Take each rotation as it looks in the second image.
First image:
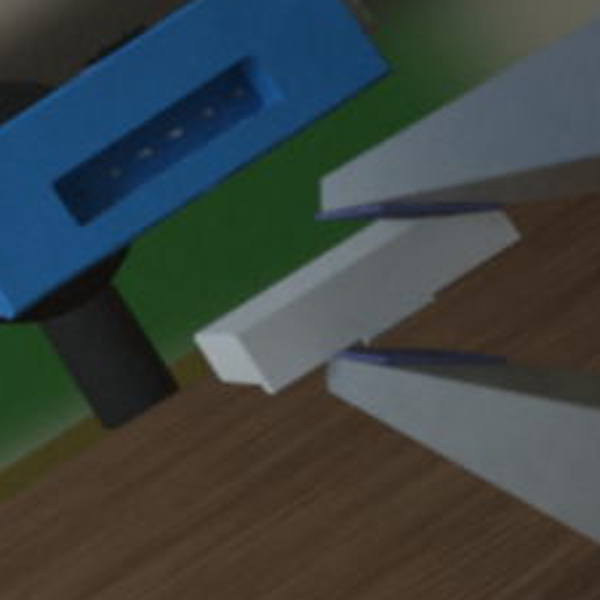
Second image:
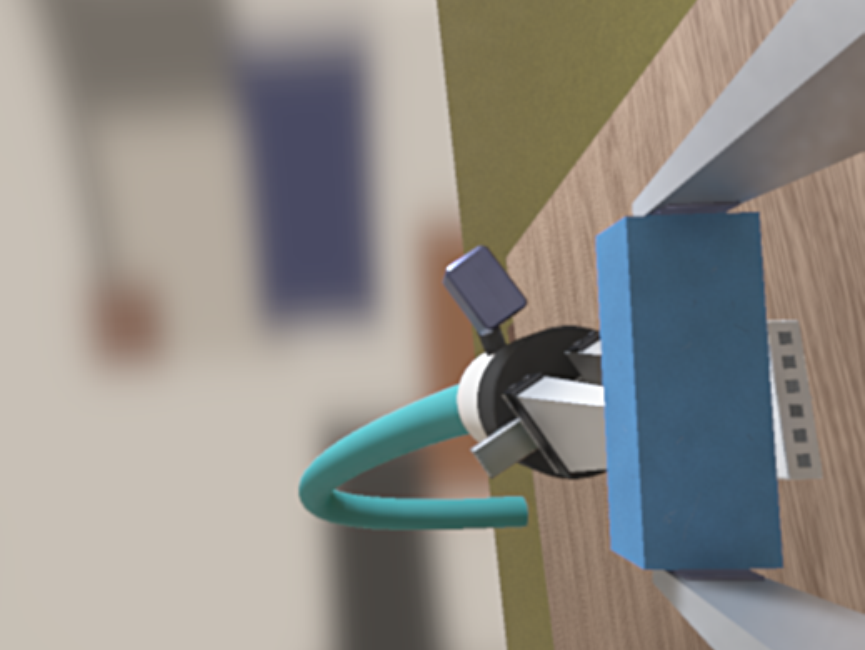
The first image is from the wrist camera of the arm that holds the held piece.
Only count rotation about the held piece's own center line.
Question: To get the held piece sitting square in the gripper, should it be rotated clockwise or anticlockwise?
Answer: Anticlockwise

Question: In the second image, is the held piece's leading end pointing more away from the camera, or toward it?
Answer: Toward

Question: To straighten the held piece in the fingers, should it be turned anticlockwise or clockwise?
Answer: Anticlockwise
